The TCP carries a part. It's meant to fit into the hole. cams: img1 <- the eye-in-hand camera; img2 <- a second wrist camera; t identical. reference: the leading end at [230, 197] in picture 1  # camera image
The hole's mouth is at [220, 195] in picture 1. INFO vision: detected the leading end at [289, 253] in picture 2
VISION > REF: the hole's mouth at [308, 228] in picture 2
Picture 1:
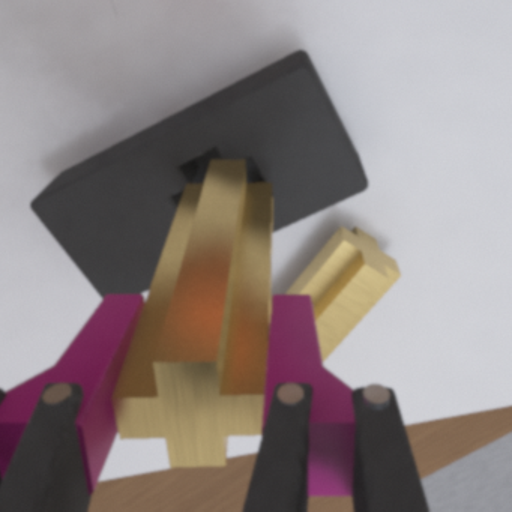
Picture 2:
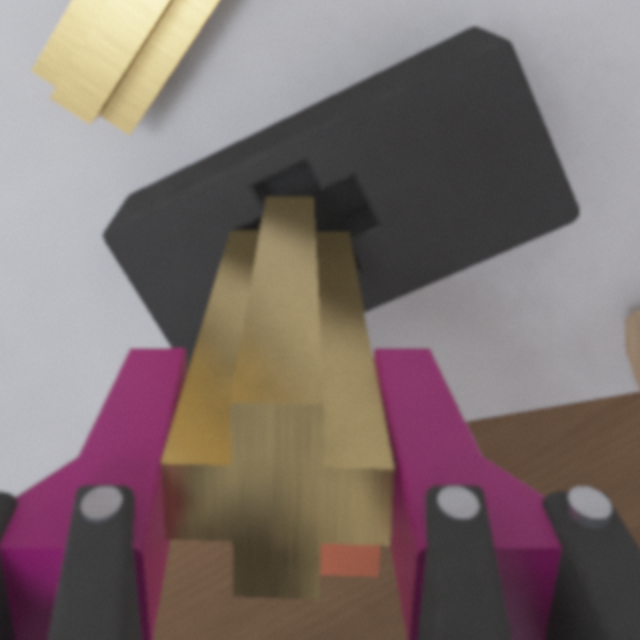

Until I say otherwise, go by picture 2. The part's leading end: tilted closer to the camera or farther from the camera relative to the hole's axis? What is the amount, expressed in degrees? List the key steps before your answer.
If it were straight, the part would be seen about 25° from end-on
It's seen about 22° from end-on
Its back end leans 25 - 22 = 3° closer to the camera, so its leading end points farther from the camera
Answer: 3° farther
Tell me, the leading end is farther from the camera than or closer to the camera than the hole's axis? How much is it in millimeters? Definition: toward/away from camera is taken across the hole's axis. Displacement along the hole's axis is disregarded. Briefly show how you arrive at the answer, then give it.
Picture 2: leading end at [289, 253], hole at [308, 228]
Picture 1: leading end at [230, 197], hole at [220, 195]
Let g be the gap along the axis, d the offset away from picture 2's camera, and s the offset to the right in picture 2
s ≈ -4.9 mm
In picture 2 it looks 6.0 mm out along the axis: 0.39 g + 0.92 d + 0.03 s = 6.0
In picture 1 it looks -0.1 mm out along the axis: 0.46 g - 0.85 d + 0.27 s = -0.1
Solving: g = 8.4 mm, d = 3.1 mm
Answer: 3.1 mm farther
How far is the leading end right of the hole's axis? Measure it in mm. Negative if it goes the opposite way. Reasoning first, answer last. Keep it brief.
Leading end at [289, 253], hole at [308, 228]
Gap along the axis ≈ 8.4 mm
Pushed straight in, it lands at [289, 239]
Its miss has a component of 18.5 px left
Scale that way ≈ 3.76 px/mm
Offset = 18.5 / 3.76 = 4.9 mm
Answer: -4.9
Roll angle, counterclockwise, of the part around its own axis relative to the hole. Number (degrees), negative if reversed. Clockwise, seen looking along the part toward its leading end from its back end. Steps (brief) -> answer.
Across its leading end, its midline runs from [230, 252] to [348, 254]
Matched to the hole, that would run from [237, 277] to [342, 228]
So it's rolled about 27° clockwise
Answer: -27
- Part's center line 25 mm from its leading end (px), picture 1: [223, 237]
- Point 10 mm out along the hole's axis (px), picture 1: [216, 208]
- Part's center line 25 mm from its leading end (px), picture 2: [287, 295]
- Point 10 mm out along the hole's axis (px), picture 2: [308, 244]
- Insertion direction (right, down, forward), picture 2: [0.02, -0.30, 0.95]
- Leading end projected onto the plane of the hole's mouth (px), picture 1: [232, 187]
